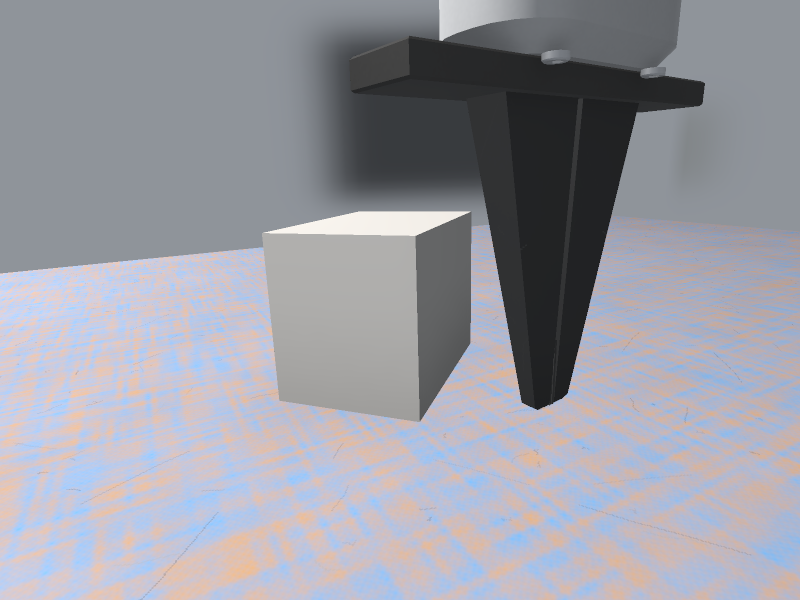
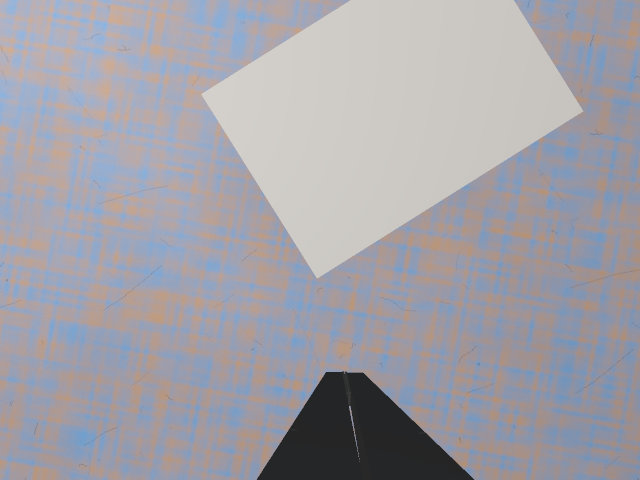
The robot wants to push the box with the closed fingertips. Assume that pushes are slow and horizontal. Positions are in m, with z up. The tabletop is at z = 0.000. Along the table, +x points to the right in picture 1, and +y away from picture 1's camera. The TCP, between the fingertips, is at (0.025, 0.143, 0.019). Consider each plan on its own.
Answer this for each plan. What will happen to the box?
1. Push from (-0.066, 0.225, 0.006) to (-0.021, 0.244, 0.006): It slides, and turns clockwise by about 30° (seen from above).
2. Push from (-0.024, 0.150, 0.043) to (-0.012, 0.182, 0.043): It slides, and turns counterclockwise by about 15° (seen from above).
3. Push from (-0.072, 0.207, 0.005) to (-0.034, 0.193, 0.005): It slides, and turns counterclockwise by about 25° (seen from above).
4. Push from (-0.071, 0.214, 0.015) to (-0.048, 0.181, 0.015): It slides, and turns counterclockwise by about 25° (seen from above).
